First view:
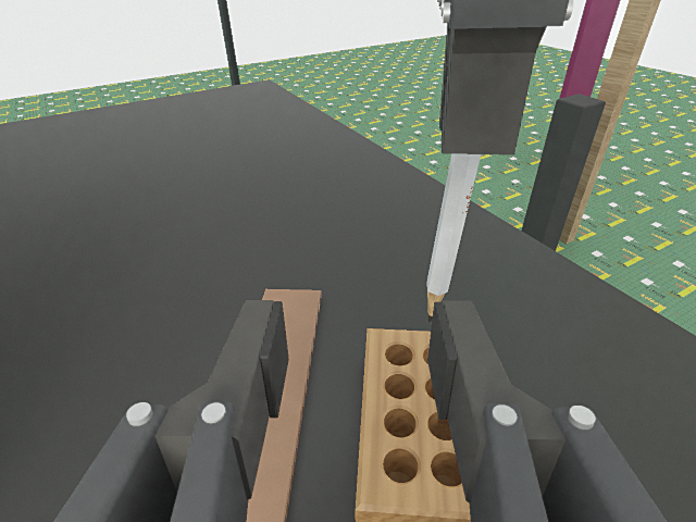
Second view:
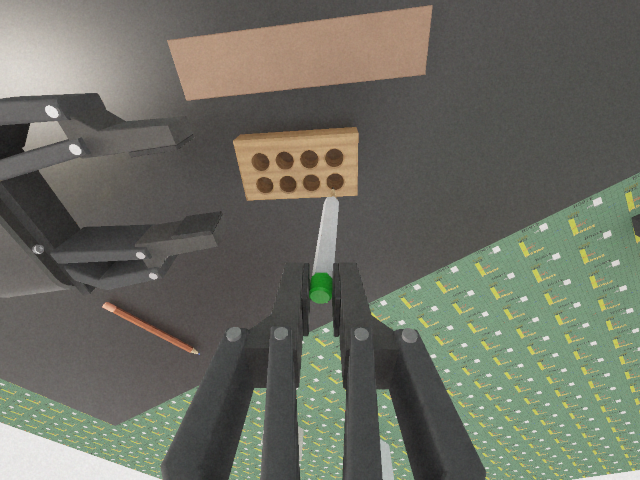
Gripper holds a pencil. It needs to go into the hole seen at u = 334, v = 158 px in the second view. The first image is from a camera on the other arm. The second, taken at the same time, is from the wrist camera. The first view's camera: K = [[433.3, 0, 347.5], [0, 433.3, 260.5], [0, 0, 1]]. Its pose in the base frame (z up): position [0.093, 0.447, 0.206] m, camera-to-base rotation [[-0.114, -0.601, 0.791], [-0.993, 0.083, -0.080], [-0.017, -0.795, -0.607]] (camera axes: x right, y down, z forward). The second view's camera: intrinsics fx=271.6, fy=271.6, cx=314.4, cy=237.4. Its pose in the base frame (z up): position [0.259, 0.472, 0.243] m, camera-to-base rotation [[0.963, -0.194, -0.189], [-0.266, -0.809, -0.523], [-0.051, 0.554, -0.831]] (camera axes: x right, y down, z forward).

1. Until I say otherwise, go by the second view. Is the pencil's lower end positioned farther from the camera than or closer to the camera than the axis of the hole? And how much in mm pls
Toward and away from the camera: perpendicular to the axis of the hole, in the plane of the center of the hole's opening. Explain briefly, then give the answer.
The second view: leading end at (333, 187), hole at (334, 158)
The first view: leading end at (429, 321), hole at (399, 353)
Let g be the gap along the axis, d the offset away from the second view's camera, and s the offset to the right in the second view
s ≈ -1.3 mm
In the second view it looks 21.1 mm out along the axis: 0.3 g + 0.95 d + 0.01 s = 21.1
In the first view it looks 17.1 mm out along the axis: 0.65 g + 0.04 d + 0.75 s = 17.1
Solving: g = 27.0 mm, d = 13.7 mm
Answer: Farther, 13.7 mm
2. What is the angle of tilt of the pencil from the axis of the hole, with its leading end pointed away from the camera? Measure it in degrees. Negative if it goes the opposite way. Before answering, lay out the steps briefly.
Leading end at (333, 187)
50 mm back along its center line: (328, 223)
If it were straight, that would be at (333, 220)
The difference has a component of 3.1 px farther from the camera
At about 1.42 px/mm, that's 3.1 / 1.42 = 2.2 mm
Its tail end leans asin(2.2 / 50) = 3° that way, so its leading end points closer to the camera
Answer: -3
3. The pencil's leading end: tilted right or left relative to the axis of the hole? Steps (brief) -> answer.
Leading end at (333, 187)
50 mm back along its center line: (328, 223)
If it were straight, that would be at (333, 220)
The difference has a component of 5.0 px left
At about 1.65 px/mm, that's 5.0 / 1.65 = 3.0 mm
Its tail end leans asin(3.0 / 50) = 3° that way, so its leading end points right
Answer: Right
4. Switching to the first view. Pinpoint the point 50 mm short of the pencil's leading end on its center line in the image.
(446, 243)
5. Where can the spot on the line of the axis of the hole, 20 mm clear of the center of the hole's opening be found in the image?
(401, 327)
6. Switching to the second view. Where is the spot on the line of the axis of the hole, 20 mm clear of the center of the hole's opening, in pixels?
(334, 166)
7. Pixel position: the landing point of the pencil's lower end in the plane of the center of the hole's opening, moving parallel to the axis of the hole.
(333, 174)
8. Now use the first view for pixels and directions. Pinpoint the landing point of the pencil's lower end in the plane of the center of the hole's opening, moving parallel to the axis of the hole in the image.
(424, 356)
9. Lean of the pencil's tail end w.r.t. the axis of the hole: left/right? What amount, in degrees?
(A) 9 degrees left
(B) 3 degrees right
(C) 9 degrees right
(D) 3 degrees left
B
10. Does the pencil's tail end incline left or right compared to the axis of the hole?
Right
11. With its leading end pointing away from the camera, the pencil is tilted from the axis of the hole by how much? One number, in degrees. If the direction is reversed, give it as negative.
3
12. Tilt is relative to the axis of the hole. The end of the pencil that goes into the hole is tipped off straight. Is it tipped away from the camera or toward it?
away
